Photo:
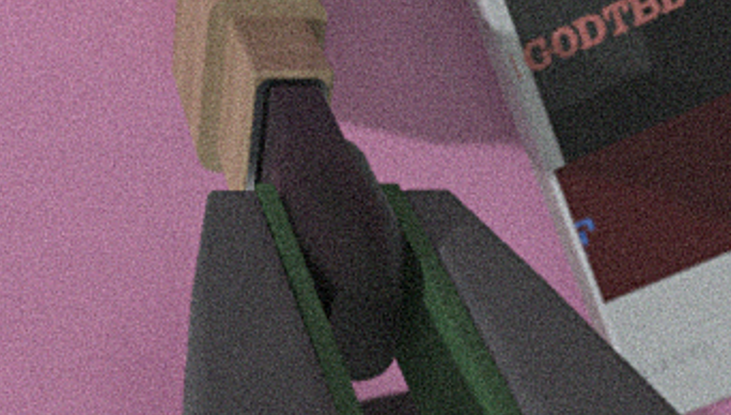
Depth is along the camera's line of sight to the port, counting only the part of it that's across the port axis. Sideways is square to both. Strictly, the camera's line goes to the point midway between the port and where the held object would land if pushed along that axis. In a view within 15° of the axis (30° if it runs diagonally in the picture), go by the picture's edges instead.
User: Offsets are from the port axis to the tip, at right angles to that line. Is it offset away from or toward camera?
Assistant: Toward

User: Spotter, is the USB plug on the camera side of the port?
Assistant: Yes

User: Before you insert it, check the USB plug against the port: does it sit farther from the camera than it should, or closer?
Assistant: Closer

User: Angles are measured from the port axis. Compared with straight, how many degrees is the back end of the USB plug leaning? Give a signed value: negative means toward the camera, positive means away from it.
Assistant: -2.5°

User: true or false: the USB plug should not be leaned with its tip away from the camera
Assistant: true
